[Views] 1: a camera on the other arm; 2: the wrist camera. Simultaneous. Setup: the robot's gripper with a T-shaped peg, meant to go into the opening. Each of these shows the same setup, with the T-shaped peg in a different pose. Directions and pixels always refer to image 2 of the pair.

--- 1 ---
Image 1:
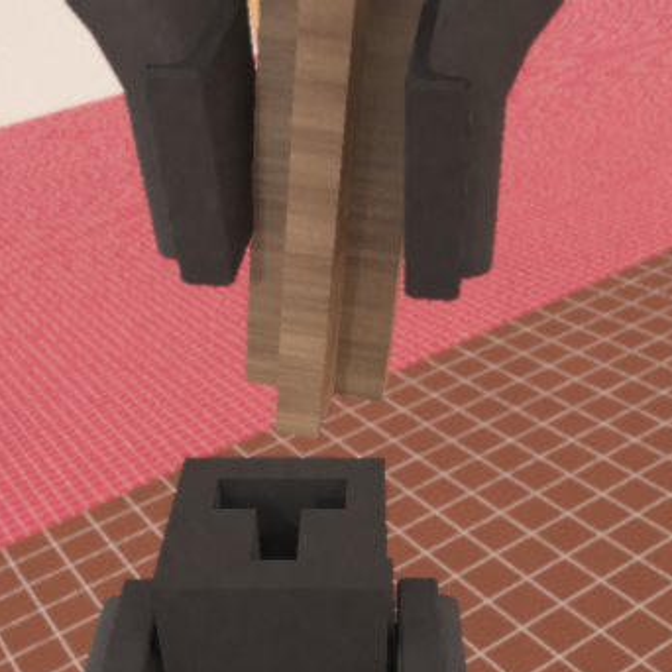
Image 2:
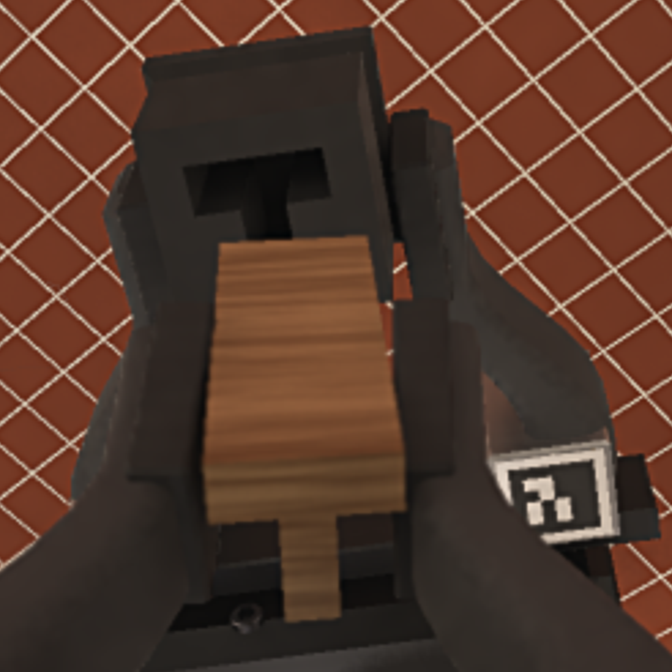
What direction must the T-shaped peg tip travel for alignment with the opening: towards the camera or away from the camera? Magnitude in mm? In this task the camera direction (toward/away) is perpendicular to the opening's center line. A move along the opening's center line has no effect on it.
0.7 mm towards
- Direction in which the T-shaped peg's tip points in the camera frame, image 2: [-0.11, -0.40, 0.91]

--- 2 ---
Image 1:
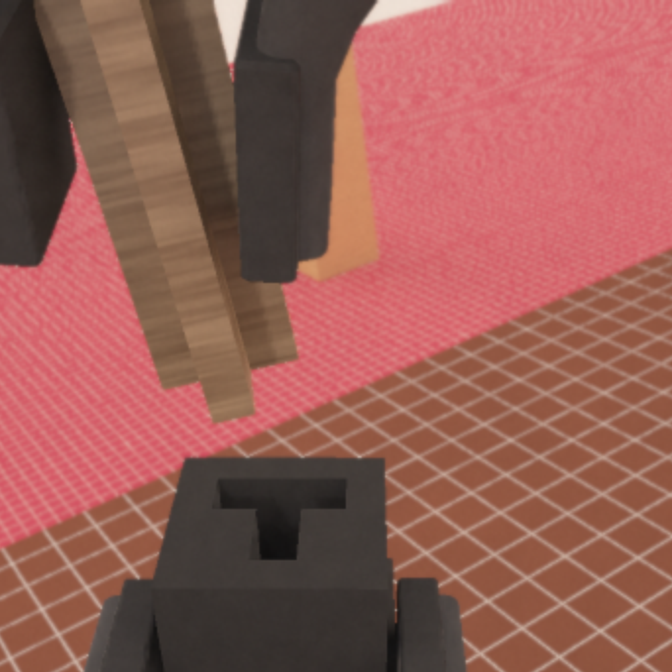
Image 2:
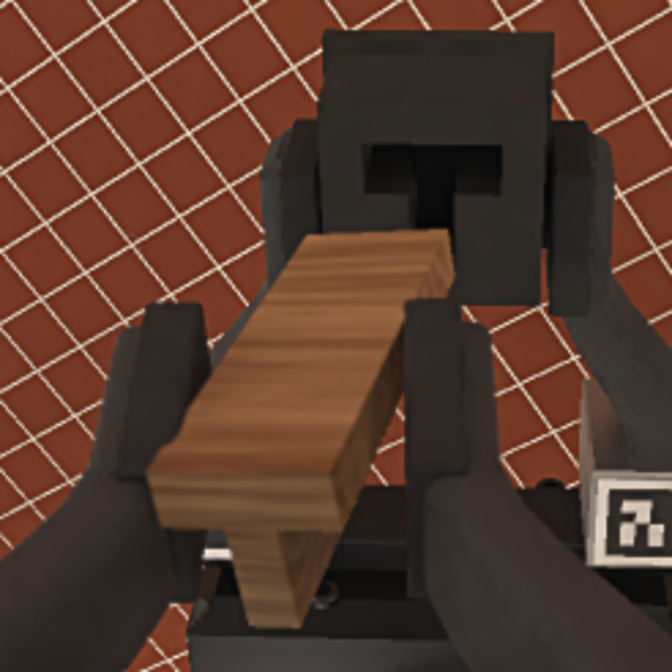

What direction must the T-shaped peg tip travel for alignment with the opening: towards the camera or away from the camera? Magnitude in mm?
2.0 mm towards
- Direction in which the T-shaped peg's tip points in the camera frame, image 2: [0.22, -0.45, 0.87]

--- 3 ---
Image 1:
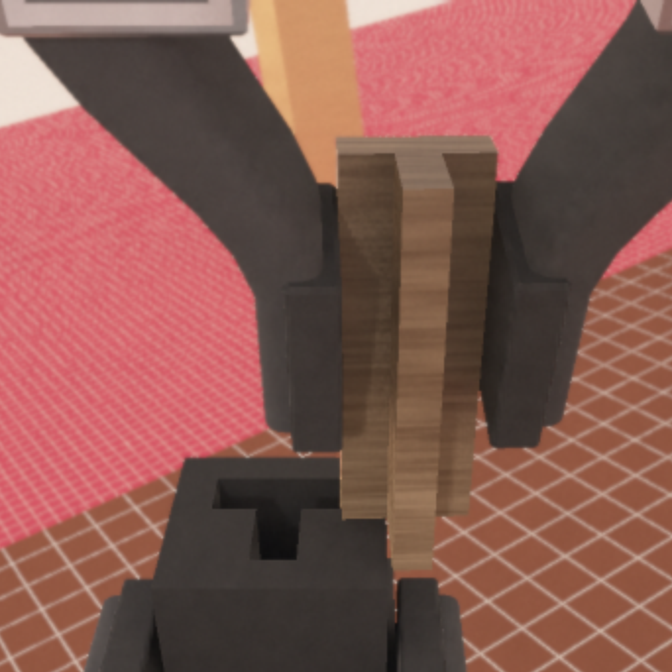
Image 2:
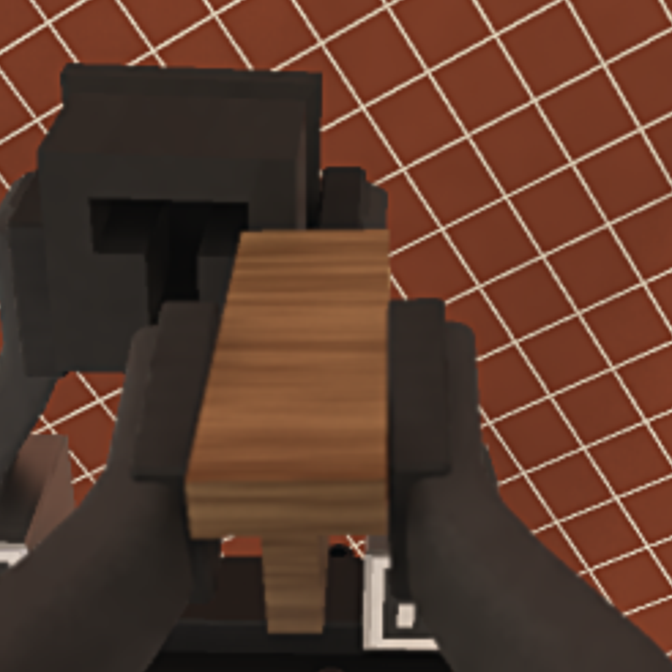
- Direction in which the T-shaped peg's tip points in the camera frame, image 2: [-0.02, -0.46, 0.89]
